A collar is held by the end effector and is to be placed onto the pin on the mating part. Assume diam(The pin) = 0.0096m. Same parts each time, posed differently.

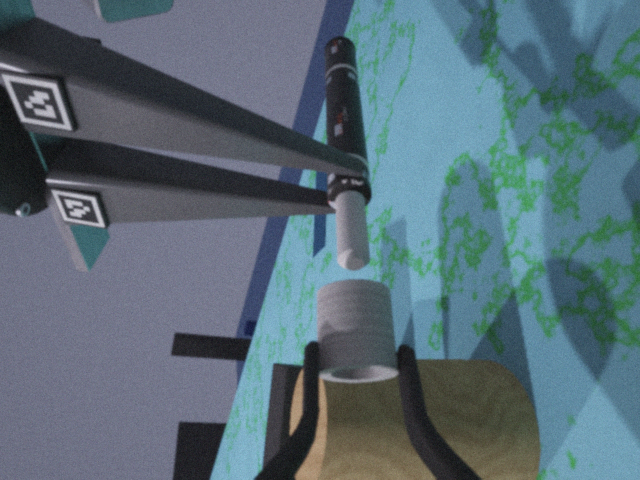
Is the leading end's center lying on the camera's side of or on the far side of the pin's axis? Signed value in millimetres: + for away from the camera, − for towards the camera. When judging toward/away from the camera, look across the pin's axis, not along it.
-1.8
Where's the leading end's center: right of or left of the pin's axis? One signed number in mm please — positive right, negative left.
-0.8
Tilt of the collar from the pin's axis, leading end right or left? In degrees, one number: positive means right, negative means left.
1
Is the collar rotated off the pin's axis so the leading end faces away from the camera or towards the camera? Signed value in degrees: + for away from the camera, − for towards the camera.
-13
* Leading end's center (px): (353, 293)

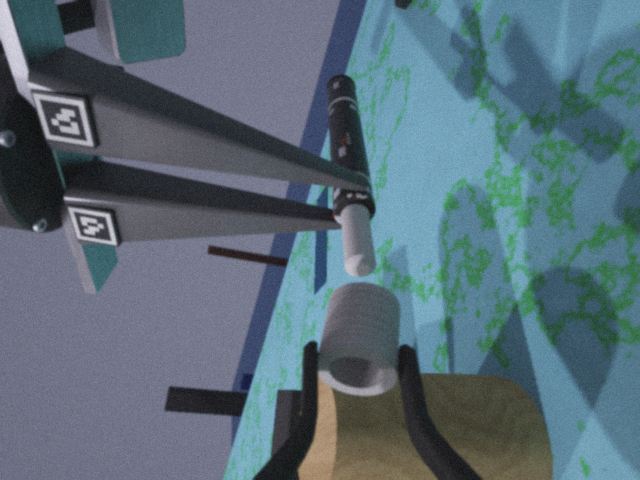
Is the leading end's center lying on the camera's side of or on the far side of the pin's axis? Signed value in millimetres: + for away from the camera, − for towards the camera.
0.7
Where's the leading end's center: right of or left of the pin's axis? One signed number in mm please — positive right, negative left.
-0.2
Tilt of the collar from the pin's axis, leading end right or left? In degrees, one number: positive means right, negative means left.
11
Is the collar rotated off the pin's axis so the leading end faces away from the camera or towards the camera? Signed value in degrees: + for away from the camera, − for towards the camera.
2
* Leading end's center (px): (364, 305)

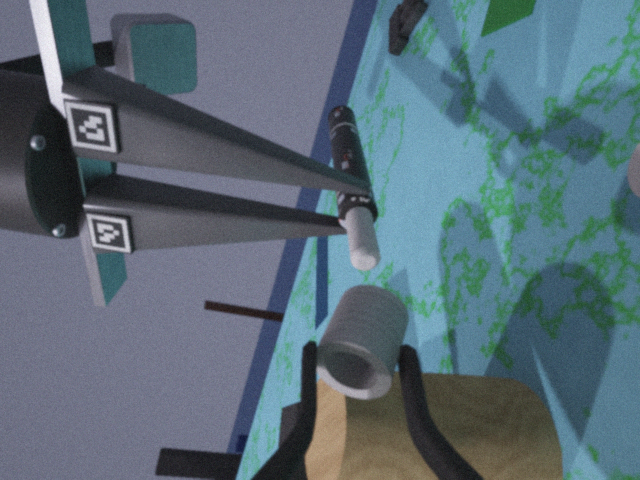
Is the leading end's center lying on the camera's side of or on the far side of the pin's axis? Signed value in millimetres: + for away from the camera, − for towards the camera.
1.4
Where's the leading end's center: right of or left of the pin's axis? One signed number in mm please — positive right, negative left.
-0.4
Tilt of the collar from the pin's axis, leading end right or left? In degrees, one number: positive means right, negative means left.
21
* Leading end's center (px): (373, 311)

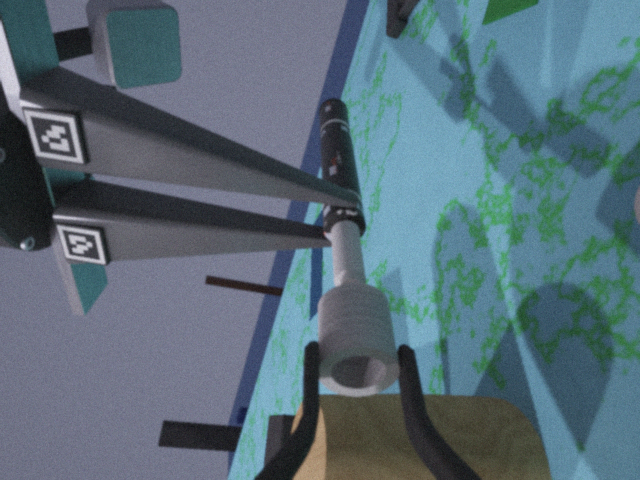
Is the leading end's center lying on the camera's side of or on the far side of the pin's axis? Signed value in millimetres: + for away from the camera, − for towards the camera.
0.0
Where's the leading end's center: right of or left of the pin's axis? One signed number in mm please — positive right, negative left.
0.1
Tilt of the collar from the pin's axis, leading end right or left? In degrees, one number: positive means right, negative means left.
1
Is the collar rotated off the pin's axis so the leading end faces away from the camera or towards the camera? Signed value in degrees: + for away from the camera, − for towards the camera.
0
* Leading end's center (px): (353, 307)

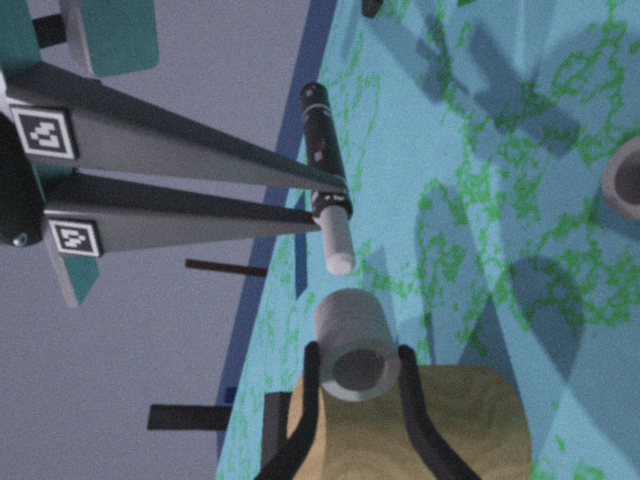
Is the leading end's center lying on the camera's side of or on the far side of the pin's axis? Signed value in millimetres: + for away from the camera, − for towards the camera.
1.5
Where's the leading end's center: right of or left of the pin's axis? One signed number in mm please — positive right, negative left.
-0.4
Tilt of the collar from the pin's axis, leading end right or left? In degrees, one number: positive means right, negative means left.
-2
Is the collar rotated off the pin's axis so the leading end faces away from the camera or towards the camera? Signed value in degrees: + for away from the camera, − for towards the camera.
14
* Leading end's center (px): (348, 316)
